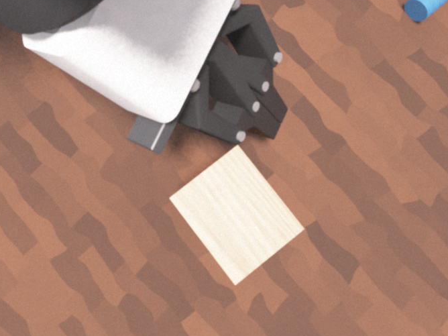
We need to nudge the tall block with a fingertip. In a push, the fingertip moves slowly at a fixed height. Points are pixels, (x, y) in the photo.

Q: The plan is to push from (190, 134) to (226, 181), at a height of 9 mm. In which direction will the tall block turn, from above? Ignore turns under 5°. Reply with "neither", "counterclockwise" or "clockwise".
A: clockwise
